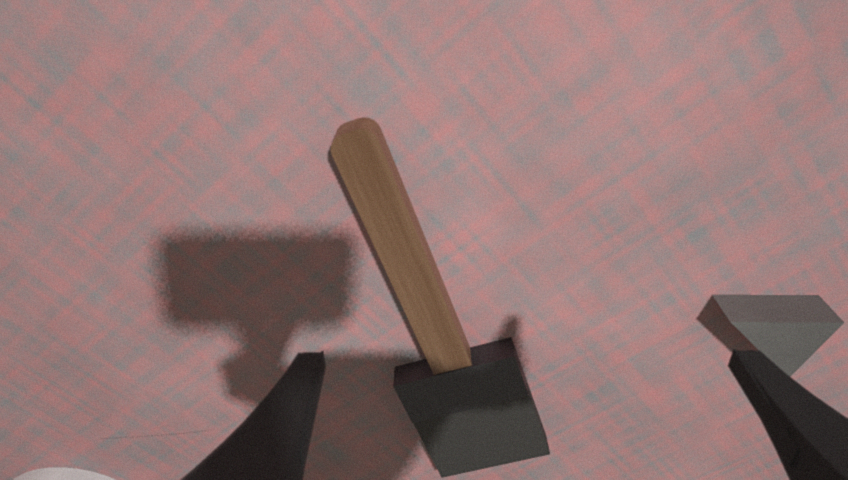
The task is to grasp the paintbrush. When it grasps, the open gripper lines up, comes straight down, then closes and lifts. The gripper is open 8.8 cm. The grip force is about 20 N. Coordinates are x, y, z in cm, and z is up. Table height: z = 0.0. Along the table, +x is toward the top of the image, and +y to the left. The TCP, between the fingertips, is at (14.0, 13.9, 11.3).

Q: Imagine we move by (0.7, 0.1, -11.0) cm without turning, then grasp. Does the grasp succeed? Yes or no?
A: No

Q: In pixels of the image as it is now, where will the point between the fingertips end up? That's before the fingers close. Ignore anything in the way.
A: (483, 136)

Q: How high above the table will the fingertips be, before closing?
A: 0.3 cm
